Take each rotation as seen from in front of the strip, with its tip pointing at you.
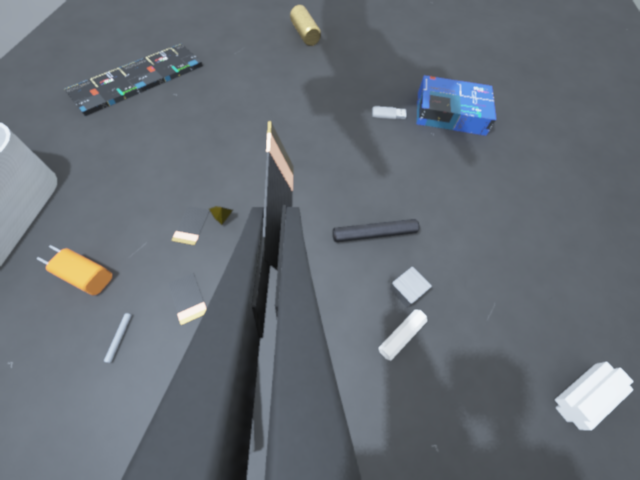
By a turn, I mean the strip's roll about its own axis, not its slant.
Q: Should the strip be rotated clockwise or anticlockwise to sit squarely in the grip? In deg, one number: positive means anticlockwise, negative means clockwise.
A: +14

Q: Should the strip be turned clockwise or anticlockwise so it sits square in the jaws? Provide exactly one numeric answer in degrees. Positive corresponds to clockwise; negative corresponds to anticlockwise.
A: -14
